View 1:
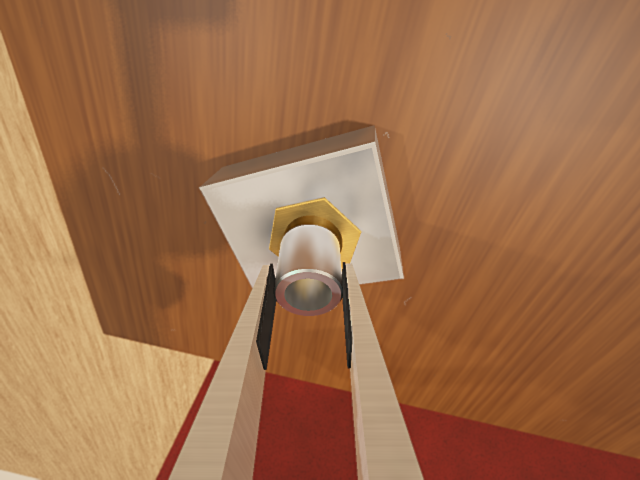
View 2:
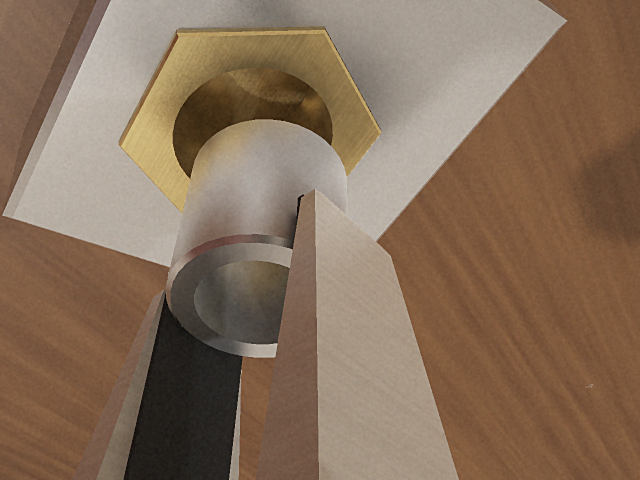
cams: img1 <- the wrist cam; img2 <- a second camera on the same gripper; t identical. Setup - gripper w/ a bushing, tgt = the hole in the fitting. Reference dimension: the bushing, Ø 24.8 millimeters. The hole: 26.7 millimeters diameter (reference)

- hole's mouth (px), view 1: (312, 241)
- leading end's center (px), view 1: (310, 248)
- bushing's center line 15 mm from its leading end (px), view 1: (309, 274)
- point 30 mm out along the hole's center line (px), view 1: (300, 286)
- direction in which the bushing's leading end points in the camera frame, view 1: [0.00, -0.63, 0.78]
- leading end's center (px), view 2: (269, 184)
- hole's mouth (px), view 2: (254, 140)
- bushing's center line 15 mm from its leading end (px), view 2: (263, 250)
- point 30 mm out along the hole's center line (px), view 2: (274, 265)
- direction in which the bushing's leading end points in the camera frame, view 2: [0.00, -0.70, 0.71]
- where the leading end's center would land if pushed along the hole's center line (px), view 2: (263, 150)
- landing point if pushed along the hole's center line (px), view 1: (313, 236)

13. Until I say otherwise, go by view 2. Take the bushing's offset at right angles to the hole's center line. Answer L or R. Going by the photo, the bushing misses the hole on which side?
R

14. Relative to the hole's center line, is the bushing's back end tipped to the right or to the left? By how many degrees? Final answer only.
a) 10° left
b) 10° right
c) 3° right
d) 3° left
a

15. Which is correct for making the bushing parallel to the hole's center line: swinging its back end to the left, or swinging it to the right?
right

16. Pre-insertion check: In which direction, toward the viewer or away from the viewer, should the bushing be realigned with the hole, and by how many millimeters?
Toward the viewer, 2.4 mm

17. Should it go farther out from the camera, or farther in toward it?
Farther in toward the camera, 2.4 mm.
